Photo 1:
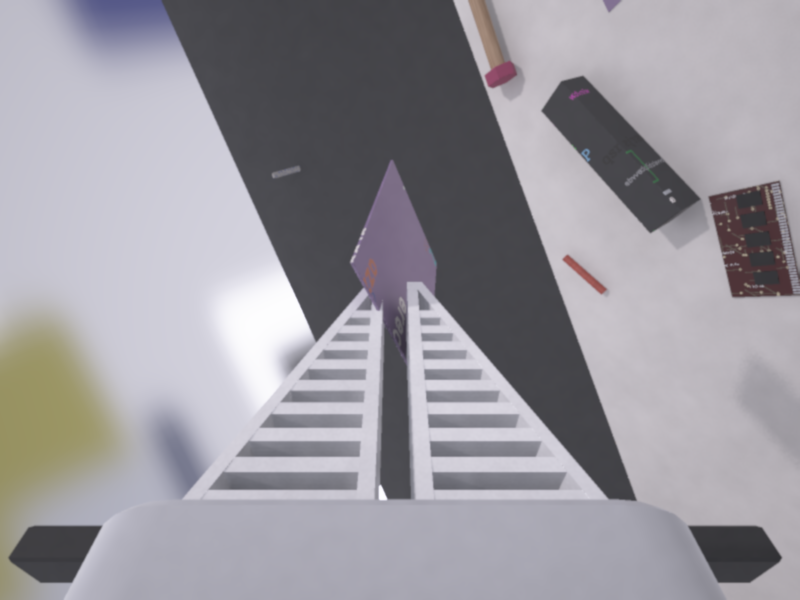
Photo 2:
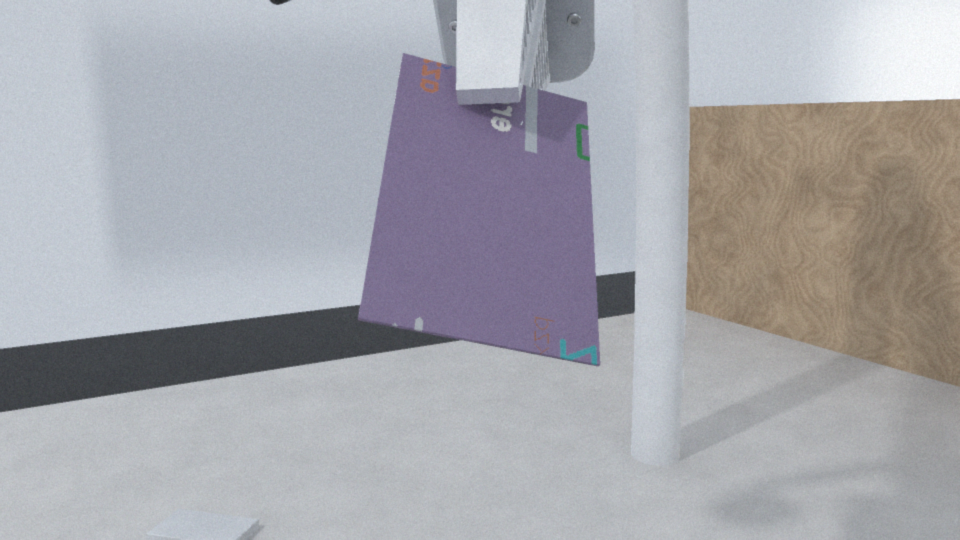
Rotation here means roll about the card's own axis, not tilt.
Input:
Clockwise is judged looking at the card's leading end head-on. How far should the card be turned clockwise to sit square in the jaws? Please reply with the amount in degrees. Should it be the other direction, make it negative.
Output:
-24

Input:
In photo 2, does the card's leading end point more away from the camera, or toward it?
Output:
Toward

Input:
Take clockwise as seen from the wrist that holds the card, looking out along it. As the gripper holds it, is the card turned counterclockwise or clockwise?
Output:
Counterclockwise

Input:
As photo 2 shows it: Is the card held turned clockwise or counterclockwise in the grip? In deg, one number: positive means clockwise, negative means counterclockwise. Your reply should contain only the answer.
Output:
24

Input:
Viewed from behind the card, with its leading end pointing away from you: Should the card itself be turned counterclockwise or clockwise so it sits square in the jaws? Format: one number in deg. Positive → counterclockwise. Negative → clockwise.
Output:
-24
